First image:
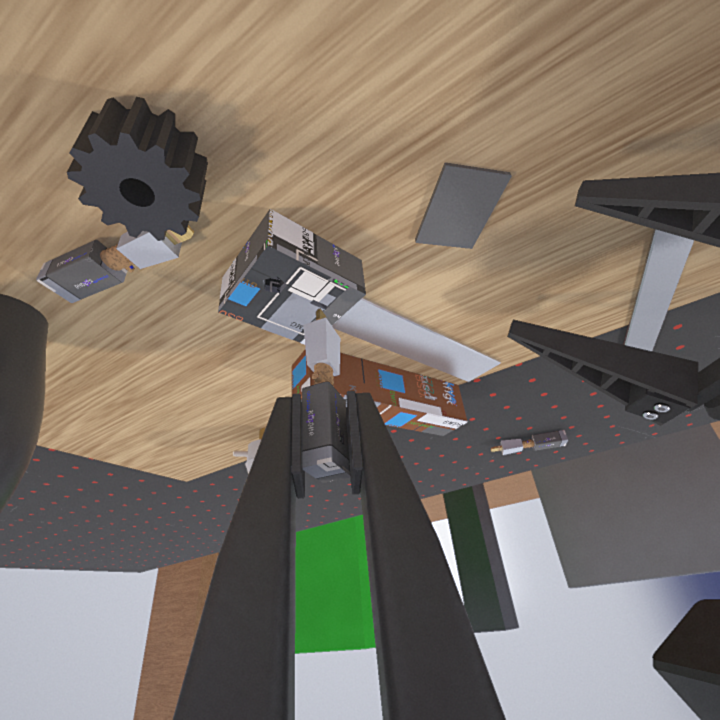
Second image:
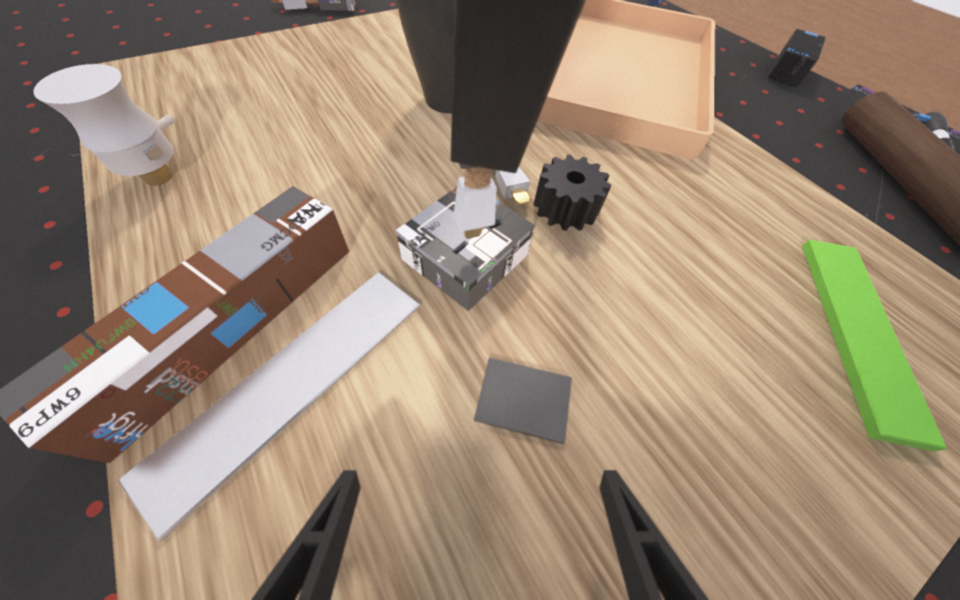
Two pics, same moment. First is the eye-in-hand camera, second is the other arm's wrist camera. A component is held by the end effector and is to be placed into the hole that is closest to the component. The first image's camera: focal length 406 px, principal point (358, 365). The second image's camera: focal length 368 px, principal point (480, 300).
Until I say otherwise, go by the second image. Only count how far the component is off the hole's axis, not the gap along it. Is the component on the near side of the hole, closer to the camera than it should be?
Yes
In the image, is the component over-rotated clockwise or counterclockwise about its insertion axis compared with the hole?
clockwise
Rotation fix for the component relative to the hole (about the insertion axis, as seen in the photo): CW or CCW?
CCW
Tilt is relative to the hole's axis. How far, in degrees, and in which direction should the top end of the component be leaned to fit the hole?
2° to the left
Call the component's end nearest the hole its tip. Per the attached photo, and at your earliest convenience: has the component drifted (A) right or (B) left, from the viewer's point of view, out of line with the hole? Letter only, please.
A
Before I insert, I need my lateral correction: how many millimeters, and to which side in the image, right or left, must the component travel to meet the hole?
4.3 mm, left
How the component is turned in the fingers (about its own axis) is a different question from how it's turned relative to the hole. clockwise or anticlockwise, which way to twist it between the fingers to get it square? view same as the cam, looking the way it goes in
clockwise
